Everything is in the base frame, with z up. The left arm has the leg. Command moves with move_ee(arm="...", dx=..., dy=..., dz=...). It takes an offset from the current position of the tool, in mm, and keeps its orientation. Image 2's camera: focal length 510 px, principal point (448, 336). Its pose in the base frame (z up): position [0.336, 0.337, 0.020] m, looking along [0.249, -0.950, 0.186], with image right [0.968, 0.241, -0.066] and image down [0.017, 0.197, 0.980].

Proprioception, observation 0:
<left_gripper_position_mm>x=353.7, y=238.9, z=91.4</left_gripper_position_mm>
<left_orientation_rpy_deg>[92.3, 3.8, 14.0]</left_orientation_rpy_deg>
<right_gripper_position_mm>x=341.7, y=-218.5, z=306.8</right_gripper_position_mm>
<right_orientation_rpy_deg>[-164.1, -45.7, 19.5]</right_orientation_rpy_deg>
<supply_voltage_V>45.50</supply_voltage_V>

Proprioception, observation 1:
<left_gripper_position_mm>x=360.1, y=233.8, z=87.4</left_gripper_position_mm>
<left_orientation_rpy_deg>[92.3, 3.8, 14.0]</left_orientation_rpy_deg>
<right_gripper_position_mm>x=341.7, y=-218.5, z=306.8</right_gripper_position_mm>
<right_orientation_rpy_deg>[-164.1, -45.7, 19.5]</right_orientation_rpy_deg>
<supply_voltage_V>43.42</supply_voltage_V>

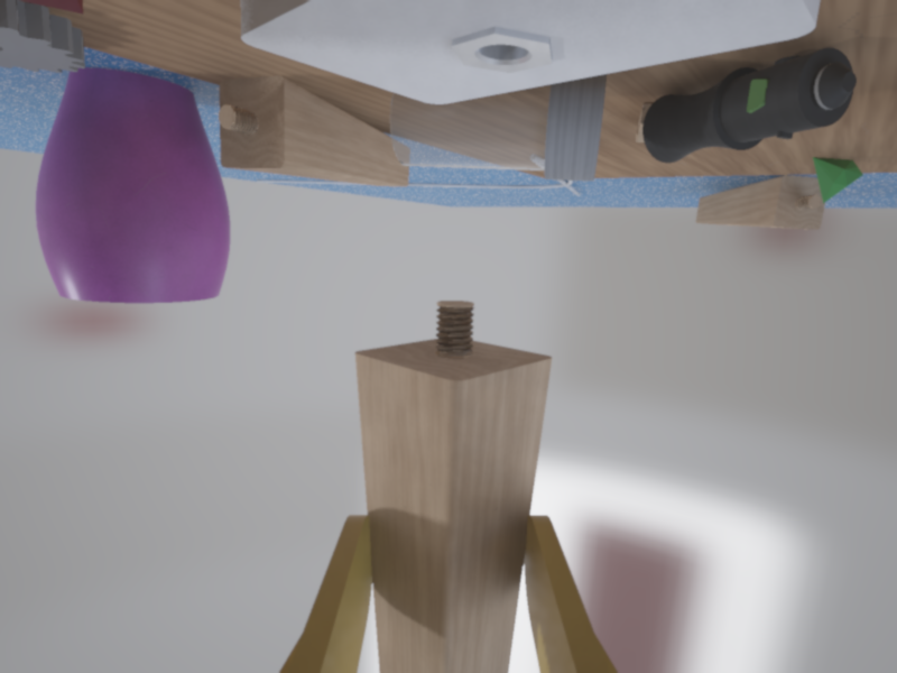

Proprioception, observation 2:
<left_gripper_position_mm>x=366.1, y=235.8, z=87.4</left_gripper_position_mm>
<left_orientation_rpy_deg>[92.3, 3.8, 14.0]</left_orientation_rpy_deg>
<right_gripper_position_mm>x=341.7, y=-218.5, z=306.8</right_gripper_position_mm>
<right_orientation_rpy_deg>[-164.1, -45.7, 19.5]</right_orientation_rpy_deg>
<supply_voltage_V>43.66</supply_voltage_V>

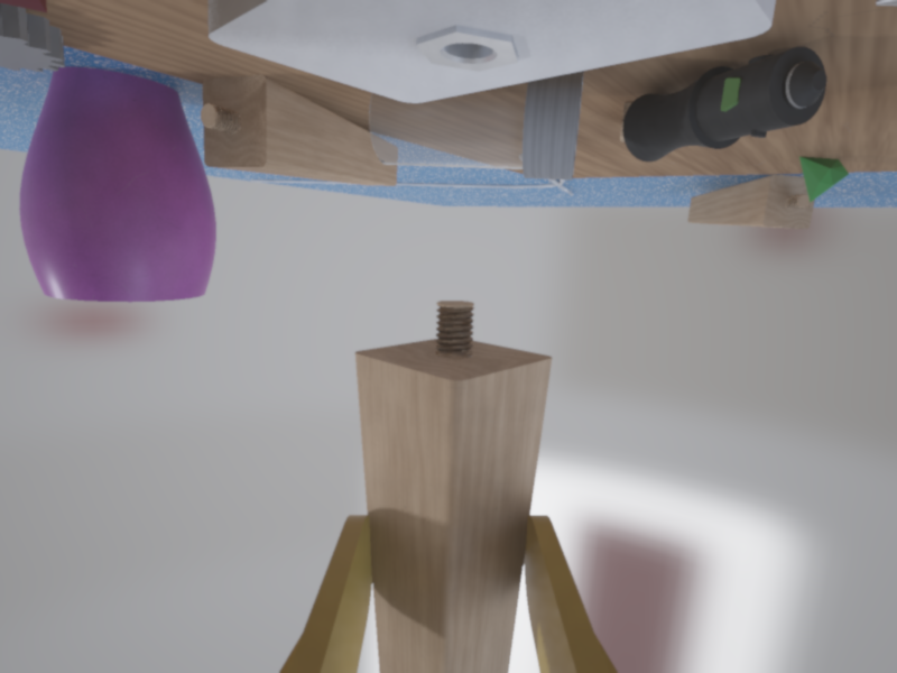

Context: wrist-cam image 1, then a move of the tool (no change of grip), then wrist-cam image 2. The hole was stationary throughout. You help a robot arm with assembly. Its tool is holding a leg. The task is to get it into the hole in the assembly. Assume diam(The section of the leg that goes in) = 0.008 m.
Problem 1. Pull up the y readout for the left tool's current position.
235.8
